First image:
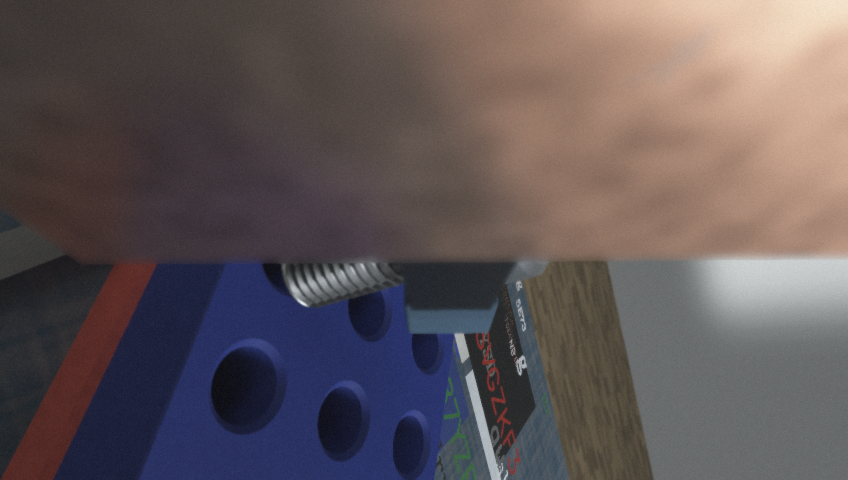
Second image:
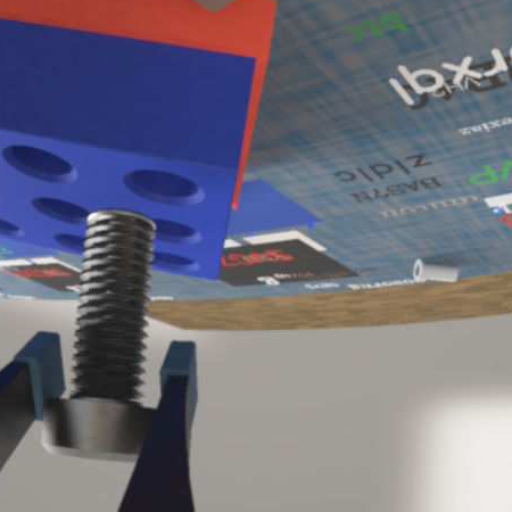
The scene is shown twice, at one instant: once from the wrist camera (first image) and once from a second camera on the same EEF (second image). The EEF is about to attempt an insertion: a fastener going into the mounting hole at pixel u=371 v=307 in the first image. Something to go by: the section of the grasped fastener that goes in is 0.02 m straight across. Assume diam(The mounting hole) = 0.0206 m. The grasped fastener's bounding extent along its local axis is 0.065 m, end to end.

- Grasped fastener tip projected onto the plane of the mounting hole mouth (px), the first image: (274,278)
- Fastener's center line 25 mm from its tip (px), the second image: (113,307)
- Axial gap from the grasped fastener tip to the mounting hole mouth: 13.5 mm

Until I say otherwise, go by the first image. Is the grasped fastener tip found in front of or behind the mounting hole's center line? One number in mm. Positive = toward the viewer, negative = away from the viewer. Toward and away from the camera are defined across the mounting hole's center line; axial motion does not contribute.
41.8
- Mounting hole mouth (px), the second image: (167,231)
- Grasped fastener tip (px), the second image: (122,220)
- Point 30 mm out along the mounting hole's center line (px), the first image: (442,300)
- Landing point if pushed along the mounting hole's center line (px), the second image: (132,178)
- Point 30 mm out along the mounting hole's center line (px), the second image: (152,313)

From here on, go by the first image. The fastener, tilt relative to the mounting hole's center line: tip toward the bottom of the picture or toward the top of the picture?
Down

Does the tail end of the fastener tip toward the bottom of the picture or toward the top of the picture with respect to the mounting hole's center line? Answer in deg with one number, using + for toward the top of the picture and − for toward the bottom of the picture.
7
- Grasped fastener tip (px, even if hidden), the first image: (307,273)

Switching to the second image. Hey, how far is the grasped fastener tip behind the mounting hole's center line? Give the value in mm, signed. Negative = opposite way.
-41.2
